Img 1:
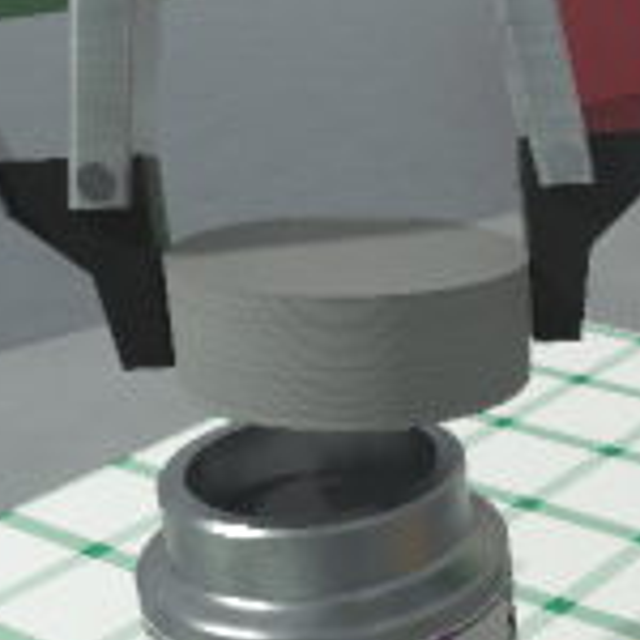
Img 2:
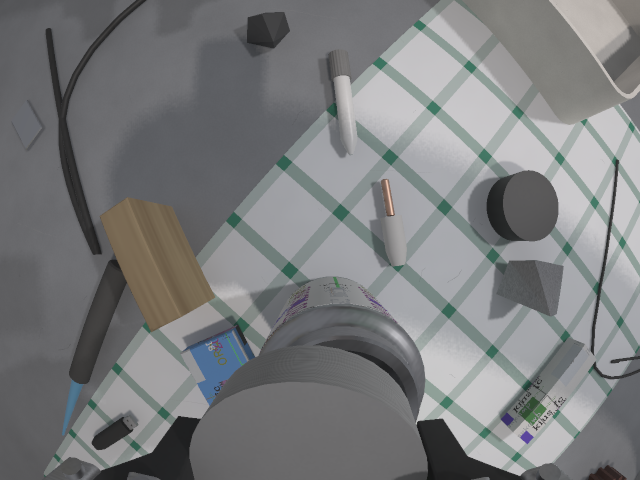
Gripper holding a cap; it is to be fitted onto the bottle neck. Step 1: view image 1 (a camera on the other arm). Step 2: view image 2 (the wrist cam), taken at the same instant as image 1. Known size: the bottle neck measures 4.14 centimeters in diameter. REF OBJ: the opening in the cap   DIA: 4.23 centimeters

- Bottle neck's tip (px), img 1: [312, 461]
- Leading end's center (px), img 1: [358, 375]
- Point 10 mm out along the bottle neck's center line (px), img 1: [302, 392]
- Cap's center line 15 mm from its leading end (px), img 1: [351, 262]
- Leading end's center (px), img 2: [312, 434]
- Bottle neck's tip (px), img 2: [342, 411]
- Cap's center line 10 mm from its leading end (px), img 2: [308, 462]
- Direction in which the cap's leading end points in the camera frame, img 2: [0.06, -0.09, 0.99]
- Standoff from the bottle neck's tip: 11.8 mm
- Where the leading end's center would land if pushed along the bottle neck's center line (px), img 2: [313, 411]
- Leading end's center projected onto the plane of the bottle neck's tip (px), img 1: [368, 457]
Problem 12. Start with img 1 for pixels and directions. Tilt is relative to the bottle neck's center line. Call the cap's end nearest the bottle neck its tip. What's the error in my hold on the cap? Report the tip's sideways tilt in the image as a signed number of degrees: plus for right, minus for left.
-3.7°
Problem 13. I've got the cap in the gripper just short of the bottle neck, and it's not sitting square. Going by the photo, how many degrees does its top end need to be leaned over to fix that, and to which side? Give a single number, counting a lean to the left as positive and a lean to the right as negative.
3.7°
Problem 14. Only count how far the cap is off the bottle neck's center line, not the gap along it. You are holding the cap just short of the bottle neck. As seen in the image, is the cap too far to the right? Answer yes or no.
Yes
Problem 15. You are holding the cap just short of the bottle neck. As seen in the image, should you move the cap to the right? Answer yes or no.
No
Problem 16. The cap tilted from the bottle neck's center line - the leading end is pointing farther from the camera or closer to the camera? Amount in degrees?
Closer, 4.3°
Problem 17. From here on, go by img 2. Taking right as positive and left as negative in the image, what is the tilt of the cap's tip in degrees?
3.5°
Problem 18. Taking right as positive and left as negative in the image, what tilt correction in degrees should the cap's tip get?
-3.5°
